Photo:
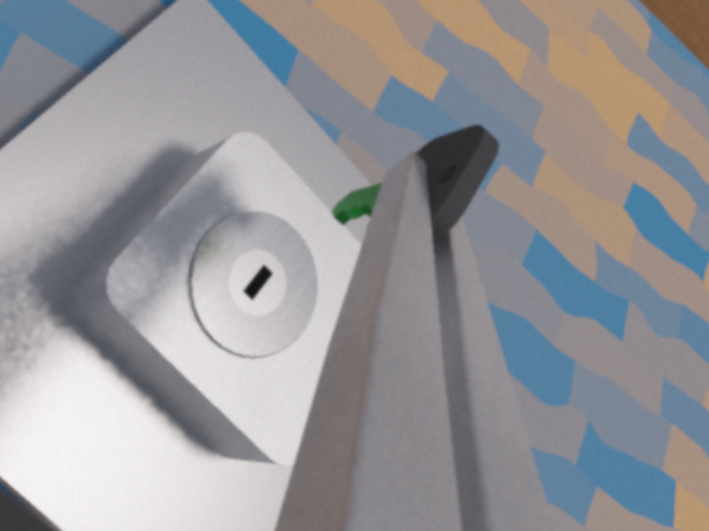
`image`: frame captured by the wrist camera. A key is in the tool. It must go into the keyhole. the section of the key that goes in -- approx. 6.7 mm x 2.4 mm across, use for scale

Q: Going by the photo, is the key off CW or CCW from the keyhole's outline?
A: It's off 4.9° CCW.
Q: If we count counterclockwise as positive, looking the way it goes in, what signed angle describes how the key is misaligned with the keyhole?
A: 4.9°
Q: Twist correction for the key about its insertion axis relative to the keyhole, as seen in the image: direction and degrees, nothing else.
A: clockwise 4.9°
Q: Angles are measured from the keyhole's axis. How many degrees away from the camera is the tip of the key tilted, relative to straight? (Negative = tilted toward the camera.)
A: 6.5°
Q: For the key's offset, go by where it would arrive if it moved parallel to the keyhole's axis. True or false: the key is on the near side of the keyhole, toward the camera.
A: False
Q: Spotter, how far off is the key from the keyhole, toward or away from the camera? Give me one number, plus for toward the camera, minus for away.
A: -7 mm
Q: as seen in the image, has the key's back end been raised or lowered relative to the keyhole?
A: it's been lowered.
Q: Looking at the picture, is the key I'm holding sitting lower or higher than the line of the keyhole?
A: higher
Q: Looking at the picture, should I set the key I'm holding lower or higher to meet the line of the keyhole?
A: lower
